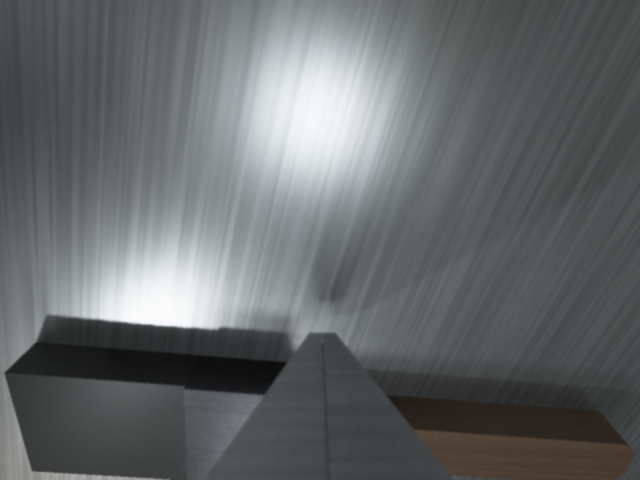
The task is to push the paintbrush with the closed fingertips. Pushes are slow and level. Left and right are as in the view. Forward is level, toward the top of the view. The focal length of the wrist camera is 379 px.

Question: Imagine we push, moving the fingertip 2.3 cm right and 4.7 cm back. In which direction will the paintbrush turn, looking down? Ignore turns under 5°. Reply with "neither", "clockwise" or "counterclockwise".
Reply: clockwise
